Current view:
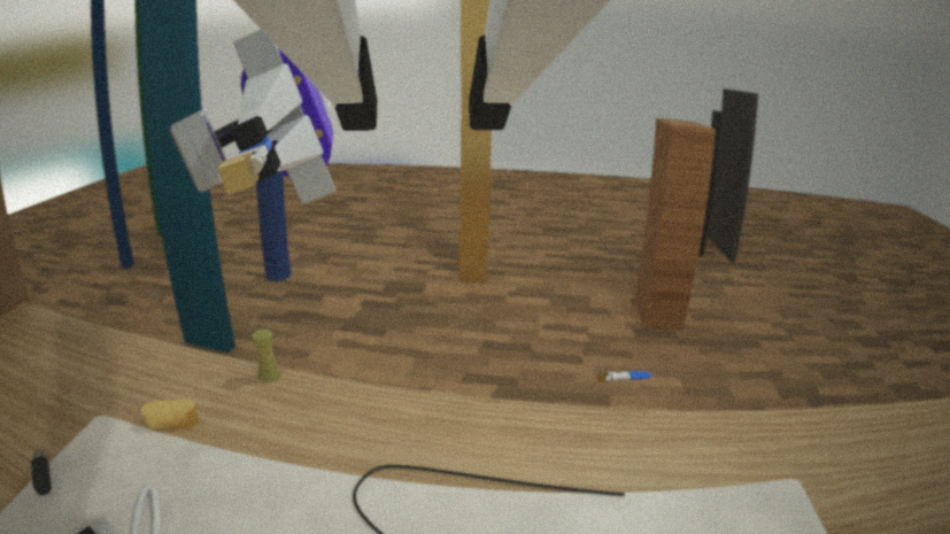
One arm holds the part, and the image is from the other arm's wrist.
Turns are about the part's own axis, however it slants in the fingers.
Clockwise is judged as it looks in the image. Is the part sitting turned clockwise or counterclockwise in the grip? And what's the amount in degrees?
5 degrees clockwise
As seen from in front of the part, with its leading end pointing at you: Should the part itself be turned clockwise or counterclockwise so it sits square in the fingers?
Counterclockwise
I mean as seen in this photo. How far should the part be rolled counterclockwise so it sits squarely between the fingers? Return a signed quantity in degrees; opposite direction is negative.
5
